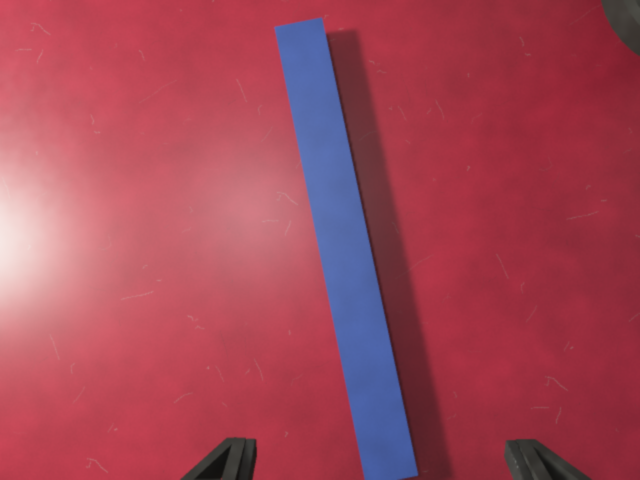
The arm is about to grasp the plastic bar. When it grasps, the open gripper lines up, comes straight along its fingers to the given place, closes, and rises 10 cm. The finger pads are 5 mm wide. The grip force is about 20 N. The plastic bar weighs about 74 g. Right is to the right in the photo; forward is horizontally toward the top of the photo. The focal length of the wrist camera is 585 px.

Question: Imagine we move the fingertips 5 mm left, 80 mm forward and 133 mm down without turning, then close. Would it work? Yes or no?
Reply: No

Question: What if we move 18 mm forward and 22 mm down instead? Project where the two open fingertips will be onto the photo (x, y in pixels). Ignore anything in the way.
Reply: (268, 351) and (476, 352)

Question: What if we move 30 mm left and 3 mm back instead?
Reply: (117, 460) and (363, 462)

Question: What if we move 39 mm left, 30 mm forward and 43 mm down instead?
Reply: (145, 304) and (324, 304)

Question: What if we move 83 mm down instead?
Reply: (287, 390) and (436, 390)

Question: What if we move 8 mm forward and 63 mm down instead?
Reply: (282, 374) and (446, 374)

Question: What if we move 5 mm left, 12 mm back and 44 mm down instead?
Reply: (259, 451) and (444, 452)

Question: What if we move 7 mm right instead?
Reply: (289, 446) and (536, 447)

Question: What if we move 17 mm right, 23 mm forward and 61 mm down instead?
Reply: (335, 327) and (500, 327)
